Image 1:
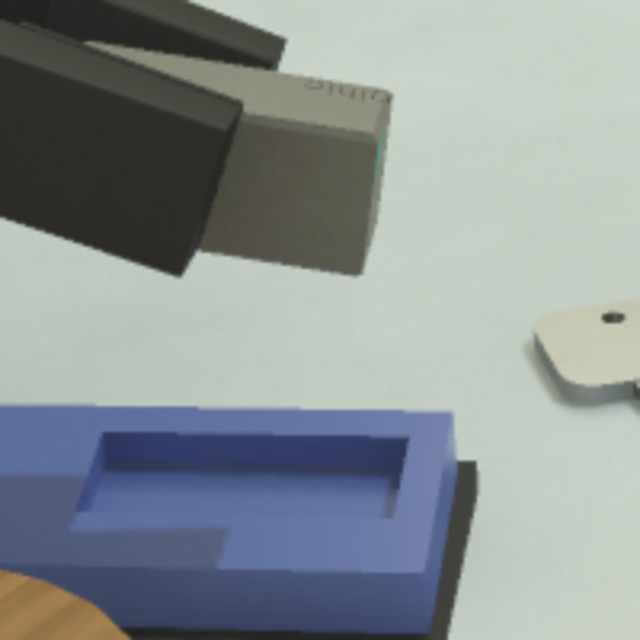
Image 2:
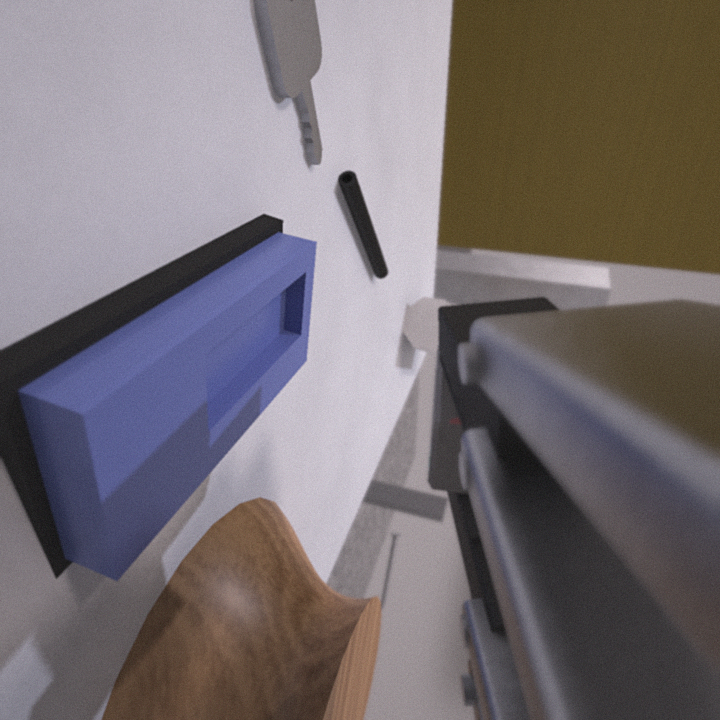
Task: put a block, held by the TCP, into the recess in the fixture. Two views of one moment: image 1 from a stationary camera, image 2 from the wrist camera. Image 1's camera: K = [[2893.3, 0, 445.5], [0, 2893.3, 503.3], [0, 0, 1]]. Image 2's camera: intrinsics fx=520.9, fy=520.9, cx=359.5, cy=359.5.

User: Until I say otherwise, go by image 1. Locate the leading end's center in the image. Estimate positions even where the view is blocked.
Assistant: [213, 229]

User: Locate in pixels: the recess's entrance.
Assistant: [244, 473]

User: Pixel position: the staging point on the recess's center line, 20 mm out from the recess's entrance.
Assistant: [228, 355]

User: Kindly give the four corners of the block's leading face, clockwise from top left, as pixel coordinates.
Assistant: [77, 182], [368, 230], [355, 276], [54, 228]

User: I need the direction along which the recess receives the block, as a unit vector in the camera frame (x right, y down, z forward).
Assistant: [0.06, 0.78, 0.62]

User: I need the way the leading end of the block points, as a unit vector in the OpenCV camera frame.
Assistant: [-0.12, 0.84, 0.54]

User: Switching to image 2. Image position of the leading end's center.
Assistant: [434, 390]

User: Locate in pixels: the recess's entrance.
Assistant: [262, 342]

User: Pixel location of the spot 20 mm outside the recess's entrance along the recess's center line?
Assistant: [346, 368]

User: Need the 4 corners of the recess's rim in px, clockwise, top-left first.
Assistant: [205, 354], [306, 271], [301, 335], [208, 432]

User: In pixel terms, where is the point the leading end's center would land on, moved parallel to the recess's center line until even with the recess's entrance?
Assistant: [262, 338]

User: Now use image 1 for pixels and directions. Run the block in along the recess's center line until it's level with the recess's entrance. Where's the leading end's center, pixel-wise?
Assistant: [245, 469]

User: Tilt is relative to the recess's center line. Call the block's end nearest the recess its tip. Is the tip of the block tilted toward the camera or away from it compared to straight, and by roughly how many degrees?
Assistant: Toward the camera, 4°

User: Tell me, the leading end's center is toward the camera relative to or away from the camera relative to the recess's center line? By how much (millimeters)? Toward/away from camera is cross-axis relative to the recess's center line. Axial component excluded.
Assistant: 1 mm away

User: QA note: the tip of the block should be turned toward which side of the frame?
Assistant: Right

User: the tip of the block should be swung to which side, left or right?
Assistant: right

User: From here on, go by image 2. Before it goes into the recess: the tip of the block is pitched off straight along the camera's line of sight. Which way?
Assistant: Toward the lens
